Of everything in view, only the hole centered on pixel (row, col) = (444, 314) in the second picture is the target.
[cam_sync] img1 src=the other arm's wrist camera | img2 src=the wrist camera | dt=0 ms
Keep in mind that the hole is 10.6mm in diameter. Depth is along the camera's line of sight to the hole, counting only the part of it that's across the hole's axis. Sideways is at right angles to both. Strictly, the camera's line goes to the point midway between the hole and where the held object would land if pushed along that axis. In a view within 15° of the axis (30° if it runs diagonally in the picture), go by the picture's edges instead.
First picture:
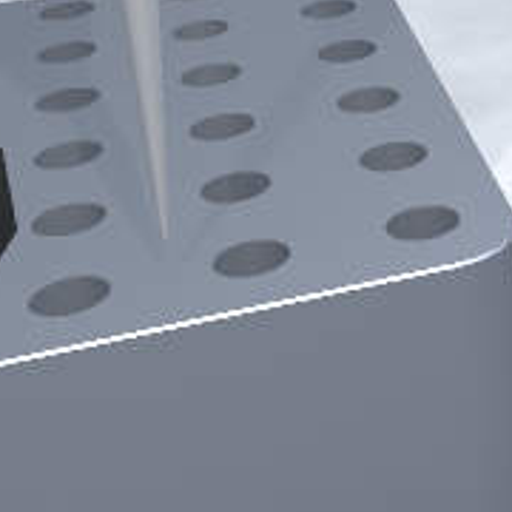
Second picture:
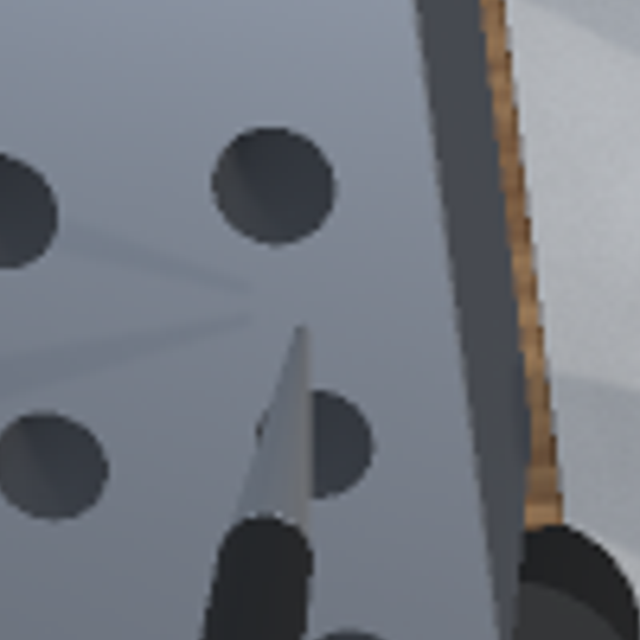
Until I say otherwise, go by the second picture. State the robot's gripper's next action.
Tilt the gripped part's rear end 3.2° left and 3.4° away from the camera, pivoting on its tip. Move the gripped part 4 mm right and 13 mm away from the camera. Then slide it straight in.
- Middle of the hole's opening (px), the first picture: (69,295)
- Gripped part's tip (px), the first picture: (165,235)
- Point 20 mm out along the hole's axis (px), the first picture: (47,160)
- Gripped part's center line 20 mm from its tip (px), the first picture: (151,103)
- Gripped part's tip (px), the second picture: (301,330)
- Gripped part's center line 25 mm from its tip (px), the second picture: (285,436)
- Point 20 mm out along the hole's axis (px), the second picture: (285,540)
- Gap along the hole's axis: 7 mm
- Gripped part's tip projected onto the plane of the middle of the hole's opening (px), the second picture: (311,303)
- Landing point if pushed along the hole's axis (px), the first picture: (172,280)
